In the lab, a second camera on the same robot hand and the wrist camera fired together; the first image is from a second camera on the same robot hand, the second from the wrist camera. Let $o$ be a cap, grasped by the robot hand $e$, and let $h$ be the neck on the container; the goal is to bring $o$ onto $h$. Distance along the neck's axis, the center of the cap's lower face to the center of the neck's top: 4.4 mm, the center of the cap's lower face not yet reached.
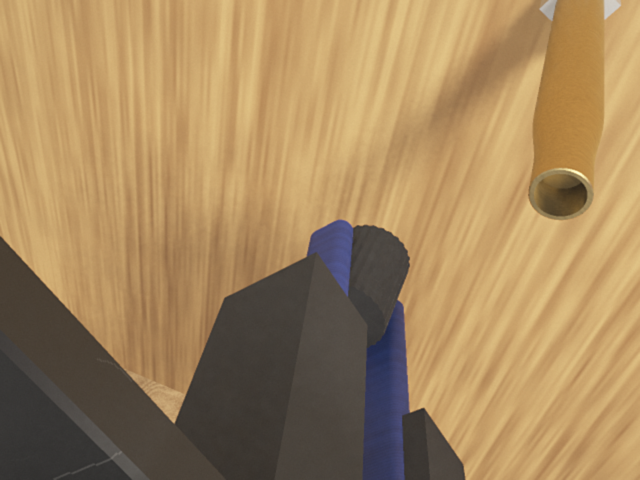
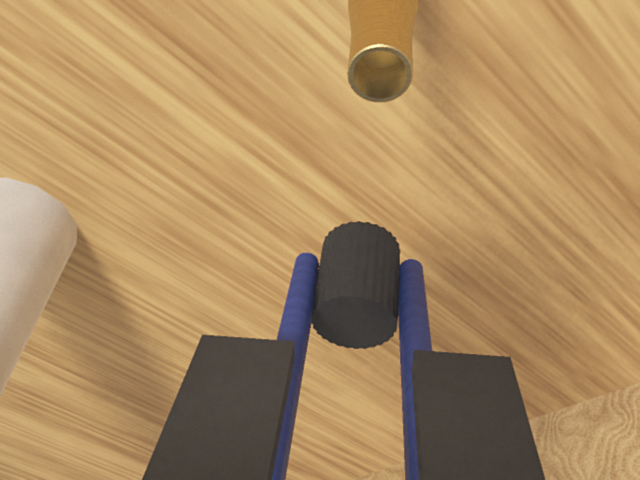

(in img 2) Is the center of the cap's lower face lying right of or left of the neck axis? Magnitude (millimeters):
left, 1.9 mm
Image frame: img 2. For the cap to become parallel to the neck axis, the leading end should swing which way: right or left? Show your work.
Leading end at [361, 249]
20 mm back along its center line: [354, 321]
If it were straight, that would be at [356, 322]
The difference has a component of 2.9 px left
At about 5.01 px/mm, that's 2.9 / 5.01 = 0.6 mm
Its tail end leans asin(0.6 / 20) = 2° that way, so its leading end points right
Final answer: left
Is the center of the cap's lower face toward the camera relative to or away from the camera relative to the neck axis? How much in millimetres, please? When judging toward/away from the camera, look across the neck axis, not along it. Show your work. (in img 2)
Img 2: leading end at [361, 249], neck at [379, 75]
Img 1: leading end at [372, 257], neck at [560, 195]
Let g be the gap along the axis, d the offset away from img 2's camera, and s the offset to the right in img 2
s ≈ -1.9 mm
In img 2 it looks 37.5 mm out along the axis: 0.52 g + 0.85 d + 0.01 s = 37.5
In img 1 it looks -37.8 mm across the axis (right is positive): -0.9 d + 0.44 s = -37.8
Solving: g = 5.0 mm, d = 41.1 mm
Final answer: away, 41.1 mm
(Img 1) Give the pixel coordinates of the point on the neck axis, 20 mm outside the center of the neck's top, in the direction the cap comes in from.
[553, 258]
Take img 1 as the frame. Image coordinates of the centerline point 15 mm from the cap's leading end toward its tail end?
[352, 299]
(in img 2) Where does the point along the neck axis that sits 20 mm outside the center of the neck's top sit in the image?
[377, 143]
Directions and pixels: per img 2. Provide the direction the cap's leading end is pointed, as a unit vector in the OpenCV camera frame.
[0.12, -0.71, 0.70]
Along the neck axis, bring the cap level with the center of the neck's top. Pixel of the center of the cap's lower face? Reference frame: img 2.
[362, 235]
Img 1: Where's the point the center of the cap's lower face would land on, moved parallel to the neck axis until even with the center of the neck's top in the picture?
[377, 245]
